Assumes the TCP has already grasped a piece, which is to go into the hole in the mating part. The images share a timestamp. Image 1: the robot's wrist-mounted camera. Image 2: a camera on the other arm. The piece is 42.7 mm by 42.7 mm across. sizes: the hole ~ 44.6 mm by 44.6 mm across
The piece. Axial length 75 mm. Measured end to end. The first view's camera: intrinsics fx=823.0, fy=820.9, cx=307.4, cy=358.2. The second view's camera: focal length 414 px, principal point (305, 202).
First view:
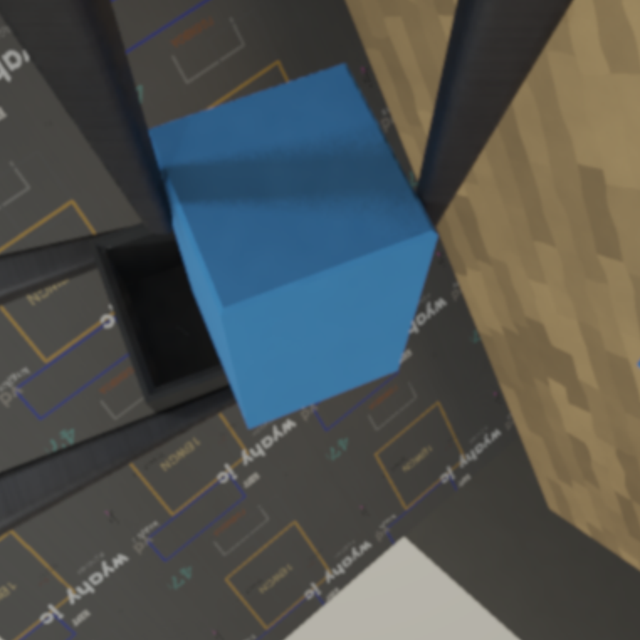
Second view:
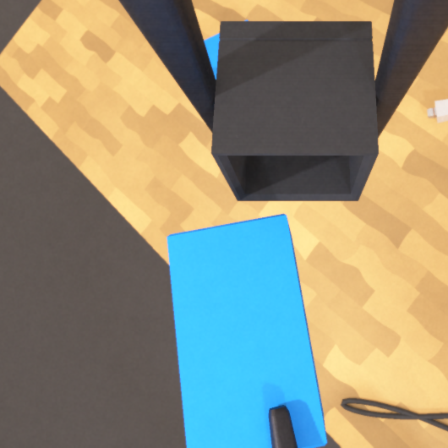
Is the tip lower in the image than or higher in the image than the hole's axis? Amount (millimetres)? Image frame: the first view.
lower, 15.7 mm
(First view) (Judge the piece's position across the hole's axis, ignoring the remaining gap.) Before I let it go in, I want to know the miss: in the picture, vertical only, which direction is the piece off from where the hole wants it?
Down
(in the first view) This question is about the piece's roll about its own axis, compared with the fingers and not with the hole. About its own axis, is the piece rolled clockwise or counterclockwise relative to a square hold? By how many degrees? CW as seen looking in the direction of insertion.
counterclockwise, 22°
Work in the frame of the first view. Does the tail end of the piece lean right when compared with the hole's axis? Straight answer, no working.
no
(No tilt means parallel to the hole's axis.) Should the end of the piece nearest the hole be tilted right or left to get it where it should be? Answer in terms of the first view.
left
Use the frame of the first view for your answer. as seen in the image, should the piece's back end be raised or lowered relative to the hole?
it should be lowered.
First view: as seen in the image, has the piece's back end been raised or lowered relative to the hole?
it's been raised.
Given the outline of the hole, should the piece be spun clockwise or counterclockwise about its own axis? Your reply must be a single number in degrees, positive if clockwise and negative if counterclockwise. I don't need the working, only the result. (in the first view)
1
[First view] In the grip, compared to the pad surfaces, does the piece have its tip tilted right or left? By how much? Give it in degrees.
0°
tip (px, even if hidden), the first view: (293, 331)
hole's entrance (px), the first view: (200, 290)
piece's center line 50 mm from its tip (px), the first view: (289, 243)
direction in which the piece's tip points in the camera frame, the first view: [0.00, 0.35, 0.94]
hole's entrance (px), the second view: (296, 181)
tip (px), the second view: (237, 235)
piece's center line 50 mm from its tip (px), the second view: (255, 365)
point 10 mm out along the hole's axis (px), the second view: (296, 207)
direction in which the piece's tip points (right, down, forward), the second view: [-0.18, -0.95, 0.27]
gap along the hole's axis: 16.3 mm
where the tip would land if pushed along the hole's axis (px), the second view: (239, 196)
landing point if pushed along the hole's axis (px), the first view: (291, 343)
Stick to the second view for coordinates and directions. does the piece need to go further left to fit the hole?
no
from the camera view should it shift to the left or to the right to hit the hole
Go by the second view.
to the right
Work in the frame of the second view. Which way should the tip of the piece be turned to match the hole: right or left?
Right
